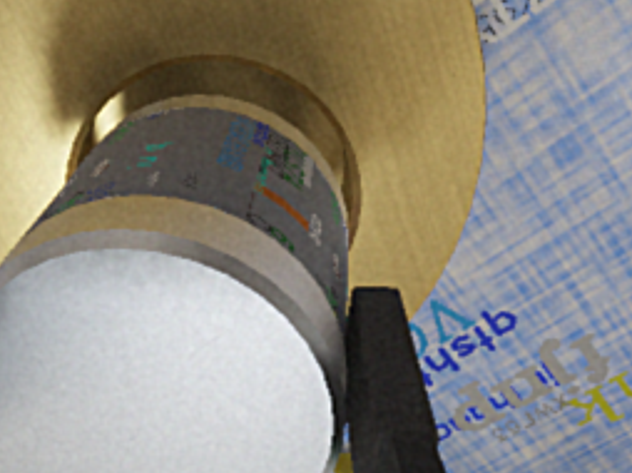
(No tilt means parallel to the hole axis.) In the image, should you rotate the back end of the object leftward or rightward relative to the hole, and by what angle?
Rightward, 6°
